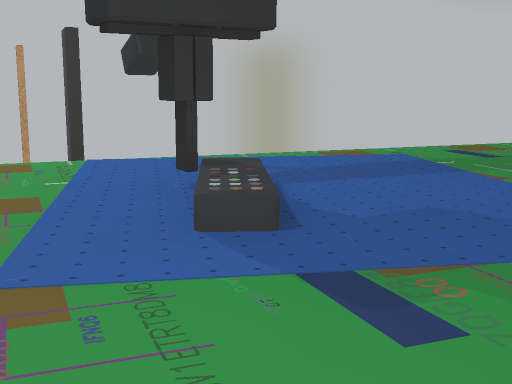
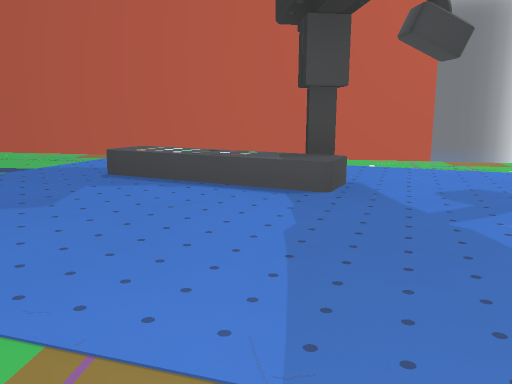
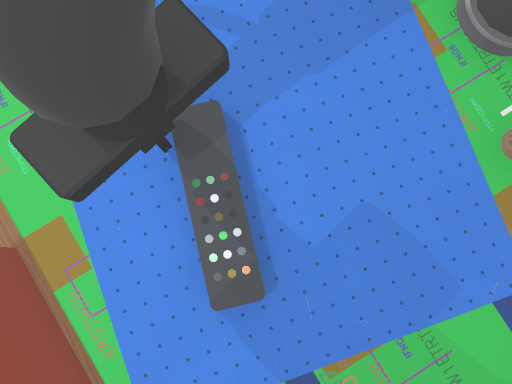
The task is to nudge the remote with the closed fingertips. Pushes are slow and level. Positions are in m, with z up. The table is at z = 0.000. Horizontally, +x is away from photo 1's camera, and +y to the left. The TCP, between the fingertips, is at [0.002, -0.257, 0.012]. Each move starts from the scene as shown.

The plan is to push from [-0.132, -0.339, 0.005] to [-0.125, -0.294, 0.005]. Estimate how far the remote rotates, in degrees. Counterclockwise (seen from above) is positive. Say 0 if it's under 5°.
-18

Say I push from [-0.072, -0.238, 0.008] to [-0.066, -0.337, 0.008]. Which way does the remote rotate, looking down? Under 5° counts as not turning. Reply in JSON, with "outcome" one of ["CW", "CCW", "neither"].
{"outcome": "CCW"}

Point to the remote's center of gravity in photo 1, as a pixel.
[233, 187]
